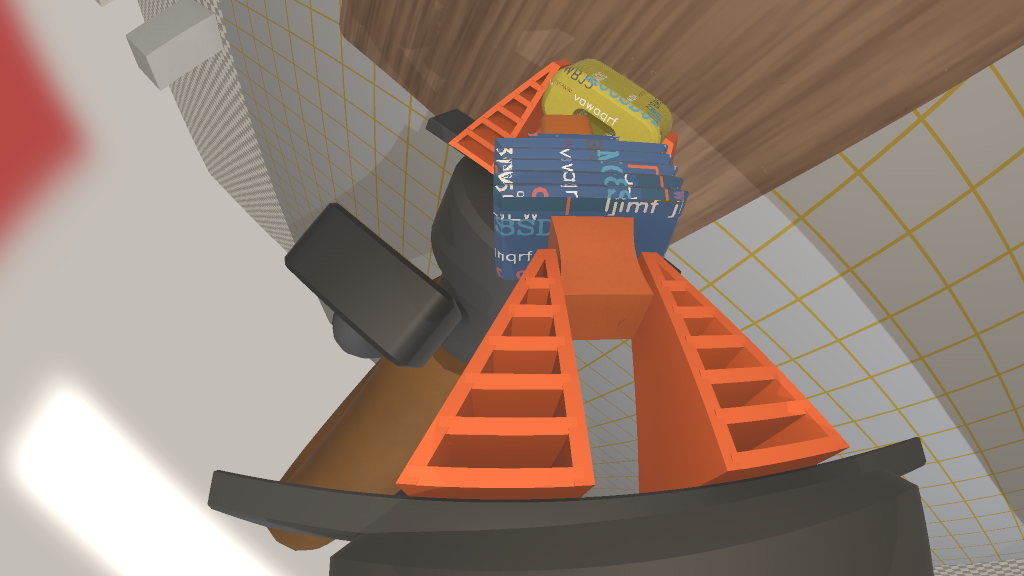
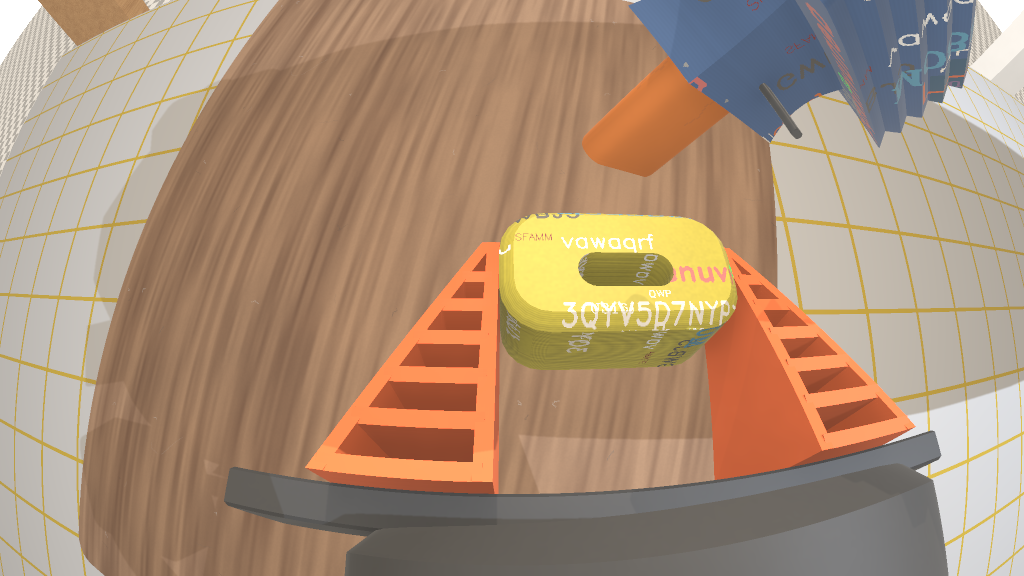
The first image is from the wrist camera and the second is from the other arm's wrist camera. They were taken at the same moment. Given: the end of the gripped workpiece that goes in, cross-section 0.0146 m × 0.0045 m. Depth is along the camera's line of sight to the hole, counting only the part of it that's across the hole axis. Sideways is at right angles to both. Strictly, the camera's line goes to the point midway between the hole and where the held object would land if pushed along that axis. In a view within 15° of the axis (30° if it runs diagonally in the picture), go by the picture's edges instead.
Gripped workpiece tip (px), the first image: (565, 121)
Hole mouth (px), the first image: (593, 125)
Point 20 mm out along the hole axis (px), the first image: (569, 145)
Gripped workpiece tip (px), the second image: (617, 158)
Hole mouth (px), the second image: (627, 268)
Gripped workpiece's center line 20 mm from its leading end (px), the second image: (727, 64)
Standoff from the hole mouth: 19.2 mm
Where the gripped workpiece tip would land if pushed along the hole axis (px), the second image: (594, 239)
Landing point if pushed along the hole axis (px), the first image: (589, 104)
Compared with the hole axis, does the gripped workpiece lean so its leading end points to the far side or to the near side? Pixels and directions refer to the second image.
Near side
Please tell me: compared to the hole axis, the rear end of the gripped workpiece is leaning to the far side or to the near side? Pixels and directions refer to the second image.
Far side
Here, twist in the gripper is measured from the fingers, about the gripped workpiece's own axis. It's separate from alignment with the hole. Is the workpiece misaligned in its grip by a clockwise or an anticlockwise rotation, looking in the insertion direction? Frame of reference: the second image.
Anticlockwise
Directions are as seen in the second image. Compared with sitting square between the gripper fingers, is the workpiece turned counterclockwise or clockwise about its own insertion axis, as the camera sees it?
Counterclockwise
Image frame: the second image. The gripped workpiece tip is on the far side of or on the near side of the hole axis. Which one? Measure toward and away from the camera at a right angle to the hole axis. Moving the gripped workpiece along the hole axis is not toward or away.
Far side
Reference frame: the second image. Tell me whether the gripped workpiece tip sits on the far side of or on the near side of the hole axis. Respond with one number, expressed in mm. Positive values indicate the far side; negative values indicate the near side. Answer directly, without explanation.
3.3
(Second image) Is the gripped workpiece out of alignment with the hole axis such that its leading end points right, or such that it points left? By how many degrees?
28.9° left
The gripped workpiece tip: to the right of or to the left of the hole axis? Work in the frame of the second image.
Left
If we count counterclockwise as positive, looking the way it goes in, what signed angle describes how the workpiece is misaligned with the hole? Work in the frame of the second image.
19.3°
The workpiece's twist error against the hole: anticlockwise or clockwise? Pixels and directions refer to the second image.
The twist error is anticlockwise.
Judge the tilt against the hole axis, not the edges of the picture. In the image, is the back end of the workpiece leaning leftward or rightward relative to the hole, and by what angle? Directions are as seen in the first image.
Rightward, 30.6°
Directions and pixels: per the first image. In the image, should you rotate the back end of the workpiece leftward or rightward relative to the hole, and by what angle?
Leftward, 30.6°
